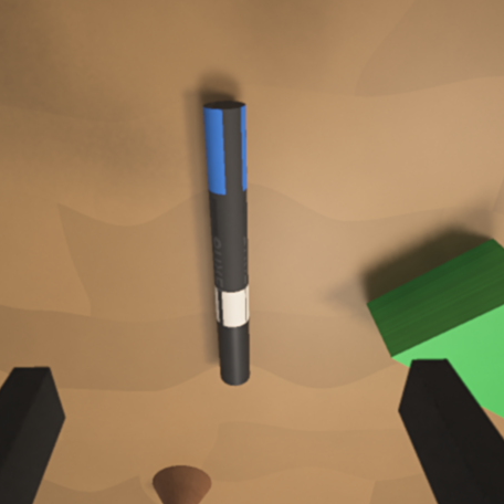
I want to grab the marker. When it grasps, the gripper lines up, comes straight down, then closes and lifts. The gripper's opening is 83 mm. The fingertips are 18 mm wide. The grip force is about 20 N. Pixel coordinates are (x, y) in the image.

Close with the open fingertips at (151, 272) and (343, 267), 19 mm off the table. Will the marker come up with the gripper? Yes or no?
No
